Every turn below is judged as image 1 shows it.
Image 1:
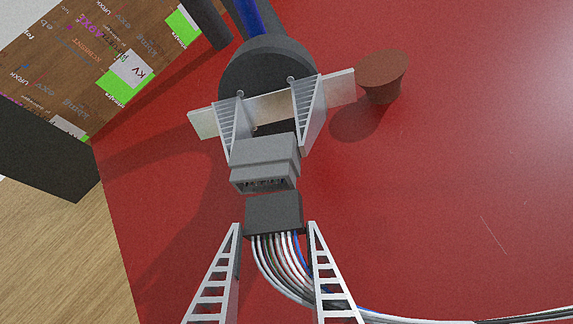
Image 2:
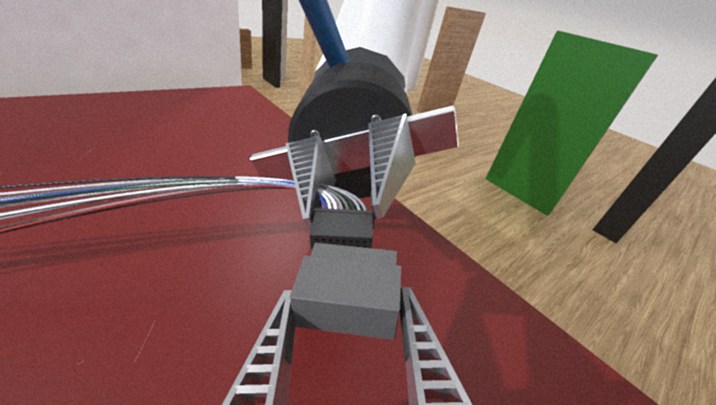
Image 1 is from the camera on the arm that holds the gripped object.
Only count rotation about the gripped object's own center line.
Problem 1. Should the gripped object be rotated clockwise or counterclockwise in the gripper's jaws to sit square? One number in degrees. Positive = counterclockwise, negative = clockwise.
-17
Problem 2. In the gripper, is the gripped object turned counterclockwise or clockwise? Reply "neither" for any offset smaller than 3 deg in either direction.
counterclockwise
